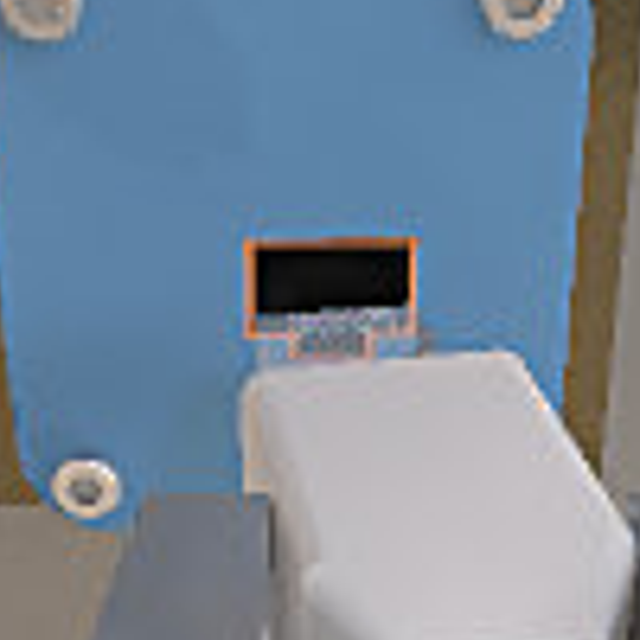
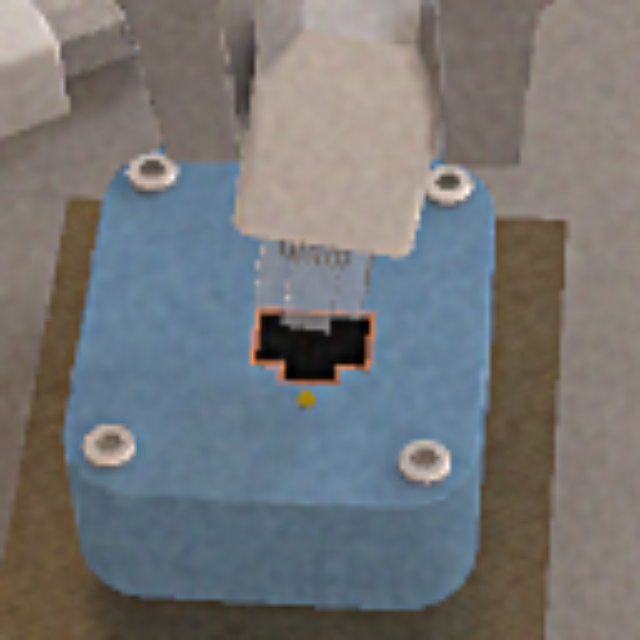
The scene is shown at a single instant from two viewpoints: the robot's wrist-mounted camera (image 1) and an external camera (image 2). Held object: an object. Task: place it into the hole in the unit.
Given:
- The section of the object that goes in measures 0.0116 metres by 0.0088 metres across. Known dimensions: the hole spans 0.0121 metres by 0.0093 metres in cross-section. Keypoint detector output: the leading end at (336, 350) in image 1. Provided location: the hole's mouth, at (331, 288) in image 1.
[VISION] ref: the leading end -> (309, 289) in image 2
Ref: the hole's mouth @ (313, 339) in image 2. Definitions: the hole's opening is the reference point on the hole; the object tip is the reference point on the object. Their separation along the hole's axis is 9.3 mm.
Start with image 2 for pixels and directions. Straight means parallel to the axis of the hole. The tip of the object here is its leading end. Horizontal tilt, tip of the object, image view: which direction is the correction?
Right
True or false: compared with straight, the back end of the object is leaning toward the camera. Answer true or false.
true
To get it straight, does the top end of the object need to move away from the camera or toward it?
Away
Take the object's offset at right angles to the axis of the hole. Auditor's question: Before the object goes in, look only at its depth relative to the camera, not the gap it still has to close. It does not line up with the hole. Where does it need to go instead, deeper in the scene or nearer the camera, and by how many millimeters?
Deeper in the scene, 0.8 mm
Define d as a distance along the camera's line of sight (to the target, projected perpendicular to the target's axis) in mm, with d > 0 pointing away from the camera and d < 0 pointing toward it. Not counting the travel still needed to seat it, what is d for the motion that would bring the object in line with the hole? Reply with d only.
0.8
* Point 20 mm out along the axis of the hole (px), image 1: (342, 409)
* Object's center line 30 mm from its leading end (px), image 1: (436, 579)
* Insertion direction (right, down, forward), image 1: [-0.04, -0.53, 0.85]
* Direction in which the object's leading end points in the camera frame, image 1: [-0.19, -0.53, 0.83]
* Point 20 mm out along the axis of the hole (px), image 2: (306, 216)
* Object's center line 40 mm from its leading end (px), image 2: (358, 27)
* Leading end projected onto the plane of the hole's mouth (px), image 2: (312, 345)
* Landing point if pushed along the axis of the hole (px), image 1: (331, 298)
